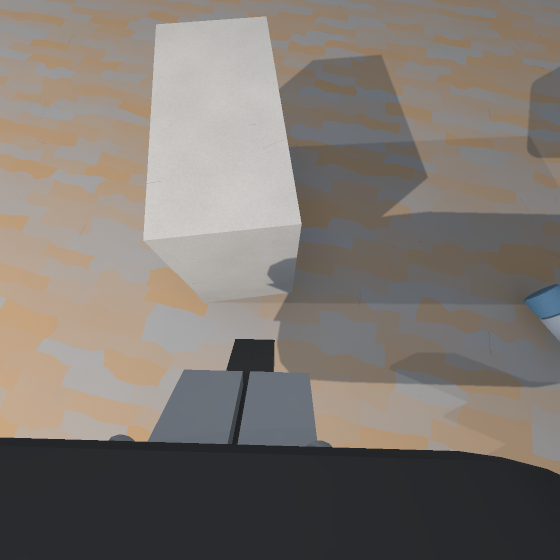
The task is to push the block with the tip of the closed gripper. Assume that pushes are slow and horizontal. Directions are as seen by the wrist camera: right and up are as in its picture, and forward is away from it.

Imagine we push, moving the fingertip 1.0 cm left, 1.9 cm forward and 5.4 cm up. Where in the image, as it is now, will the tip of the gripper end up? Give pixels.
[238, 225]

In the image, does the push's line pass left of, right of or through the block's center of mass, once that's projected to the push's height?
Through it

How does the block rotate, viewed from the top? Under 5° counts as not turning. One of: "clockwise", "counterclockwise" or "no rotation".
no rotation
